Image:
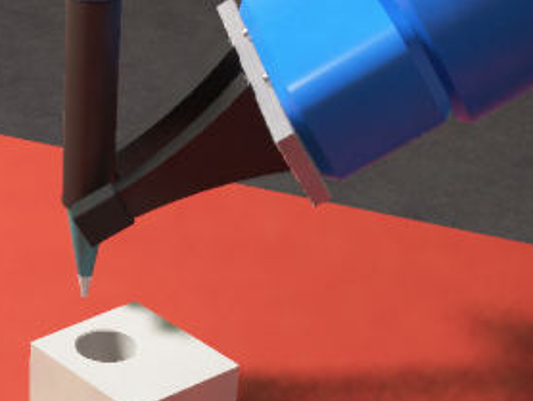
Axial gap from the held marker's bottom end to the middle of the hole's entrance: 0 mm
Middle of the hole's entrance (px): [107, 345]
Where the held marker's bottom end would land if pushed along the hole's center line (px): [84, 296]
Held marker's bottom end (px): [84, 296]
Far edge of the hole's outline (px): [107, 329]
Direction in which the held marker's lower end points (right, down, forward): [0.02, 0.82, 0.57]
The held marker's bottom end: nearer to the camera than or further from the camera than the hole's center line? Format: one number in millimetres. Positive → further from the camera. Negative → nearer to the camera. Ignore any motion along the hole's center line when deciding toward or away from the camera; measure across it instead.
29
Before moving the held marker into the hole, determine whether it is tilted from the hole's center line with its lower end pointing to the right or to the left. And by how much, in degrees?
0°
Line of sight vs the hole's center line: 59°
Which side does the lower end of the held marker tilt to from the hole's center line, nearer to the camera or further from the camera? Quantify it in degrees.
0°
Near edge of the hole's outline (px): [107, 361]
